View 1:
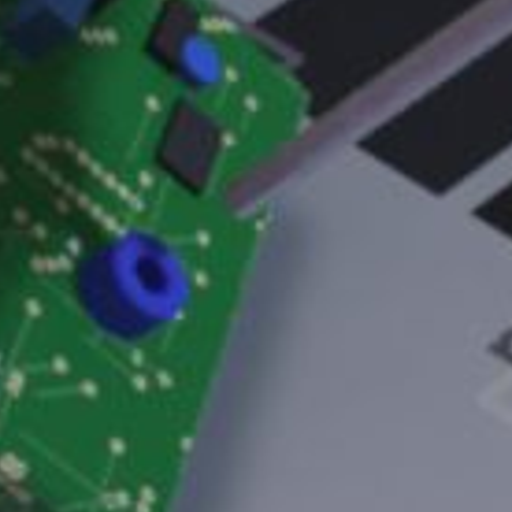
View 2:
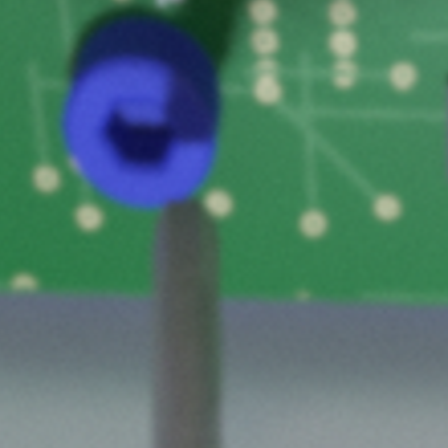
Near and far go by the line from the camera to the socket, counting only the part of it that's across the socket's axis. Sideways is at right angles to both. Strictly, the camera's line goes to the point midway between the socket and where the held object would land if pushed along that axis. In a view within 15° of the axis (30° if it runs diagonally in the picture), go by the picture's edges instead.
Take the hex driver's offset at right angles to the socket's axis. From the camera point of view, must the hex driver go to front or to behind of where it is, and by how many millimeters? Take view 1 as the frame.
To front, 4 mm
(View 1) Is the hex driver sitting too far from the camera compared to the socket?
Yes
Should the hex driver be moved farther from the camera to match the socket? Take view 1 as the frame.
No
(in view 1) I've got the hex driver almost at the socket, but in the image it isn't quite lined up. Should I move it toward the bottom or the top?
bottom
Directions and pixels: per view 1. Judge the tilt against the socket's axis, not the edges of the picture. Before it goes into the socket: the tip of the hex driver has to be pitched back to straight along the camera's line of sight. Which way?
Away from the lens
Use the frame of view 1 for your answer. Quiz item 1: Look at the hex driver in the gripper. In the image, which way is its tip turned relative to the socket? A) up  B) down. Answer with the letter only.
B
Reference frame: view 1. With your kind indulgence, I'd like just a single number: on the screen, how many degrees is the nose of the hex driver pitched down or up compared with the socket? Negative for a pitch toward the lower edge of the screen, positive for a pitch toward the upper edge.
-2°
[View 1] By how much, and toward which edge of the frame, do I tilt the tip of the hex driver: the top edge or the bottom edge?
2° toward the top edge
